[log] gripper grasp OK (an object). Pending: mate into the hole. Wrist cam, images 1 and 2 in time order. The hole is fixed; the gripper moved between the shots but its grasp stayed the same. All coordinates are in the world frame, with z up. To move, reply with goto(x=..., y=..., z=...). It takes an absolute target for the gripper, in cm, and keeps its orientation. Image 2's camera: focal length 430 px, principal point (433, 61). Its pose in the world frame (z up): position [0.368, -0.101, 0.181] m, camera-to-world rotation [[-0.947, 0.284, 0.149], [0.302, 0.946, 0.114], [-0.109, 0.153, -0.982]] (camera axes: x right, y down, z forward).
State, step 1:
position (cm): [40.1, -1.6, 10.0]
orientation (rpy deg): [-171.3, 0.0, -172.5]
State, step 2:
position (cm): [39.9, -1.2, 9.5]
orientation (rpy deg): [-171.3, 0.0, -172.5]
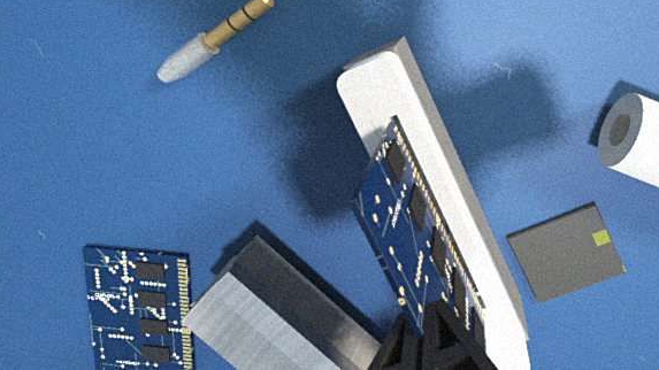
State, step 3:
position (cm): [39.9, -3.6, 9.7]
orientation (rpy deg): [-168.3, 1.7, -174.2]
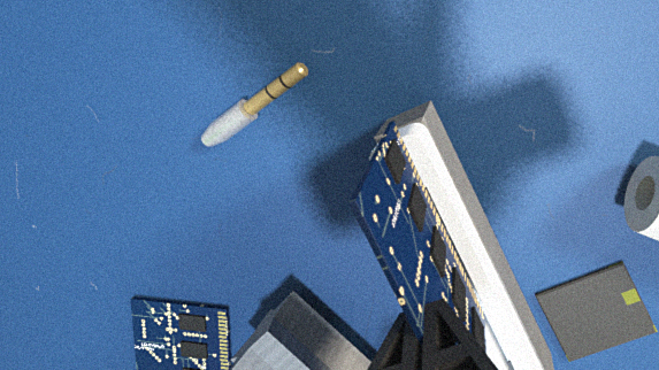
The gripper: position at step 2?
[39.9, -1.2, 9.5]

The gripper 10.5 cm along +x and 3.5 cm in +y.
goto(x=50.4, y=-0.1, z=9.7)

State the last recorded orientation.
[-168.3, 1.7, -174.2]
